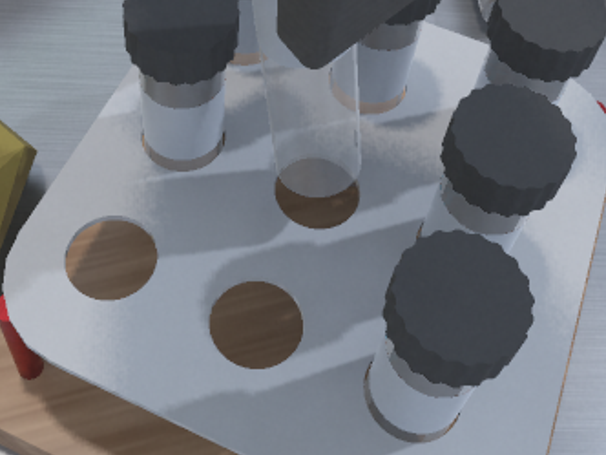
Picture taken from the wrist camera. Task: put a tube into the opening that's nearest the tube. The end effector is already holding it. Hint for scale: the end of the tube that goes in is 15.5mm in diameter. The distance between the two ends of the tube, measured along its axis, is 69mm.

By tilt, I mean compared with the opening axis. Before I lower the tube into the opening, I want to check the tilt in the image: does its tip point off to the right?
Yes

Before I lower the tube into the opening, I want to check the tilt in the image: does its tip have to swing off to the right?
No

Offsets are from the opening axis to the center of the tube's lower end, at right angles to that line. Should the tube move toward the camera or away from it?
away

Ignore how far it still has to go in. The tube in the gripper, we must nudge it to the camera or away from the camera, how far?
Away from the camera, 1 mm.

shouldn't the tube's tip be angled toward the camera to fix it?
no

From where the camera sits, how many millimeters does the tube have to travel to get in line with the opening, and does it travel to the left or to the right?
1 mm, to the right

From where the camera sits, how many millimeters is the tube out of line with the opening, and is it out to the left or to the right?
1 mm, to the left

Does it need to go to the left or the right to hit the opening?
right
